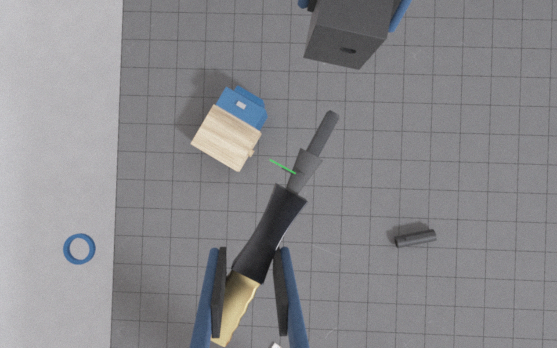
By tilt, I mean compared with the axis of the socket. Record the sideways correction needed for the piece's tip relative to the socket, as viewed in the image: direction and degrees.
Left, 18°
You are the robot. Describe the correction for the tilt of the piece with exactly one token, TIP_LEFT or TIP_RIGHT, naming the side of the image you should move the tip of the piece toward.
TIP_LEFT
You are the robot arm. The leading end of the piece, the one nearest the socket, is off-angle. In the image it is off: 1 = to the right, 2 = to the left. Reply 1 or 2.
1
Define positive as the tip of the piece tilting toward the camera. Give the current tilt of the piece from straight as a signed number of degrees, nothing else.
3
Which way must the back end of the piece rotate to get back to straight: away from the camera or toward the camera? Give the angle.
Toward the camera, 3°
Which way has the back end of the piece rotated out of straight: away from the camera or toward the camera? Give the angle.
Away from the camera, 3°
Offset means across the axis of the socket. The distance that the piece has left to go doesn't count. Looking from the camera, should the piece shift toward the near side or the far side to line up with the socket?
Near side
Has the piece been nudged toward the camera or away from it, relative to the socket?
Away from it
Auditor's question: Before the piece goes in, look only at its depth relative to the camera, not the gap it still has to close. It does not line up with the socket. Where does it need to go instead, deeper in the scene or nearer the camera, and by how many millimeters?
Nearer the camera, 2.3 mm
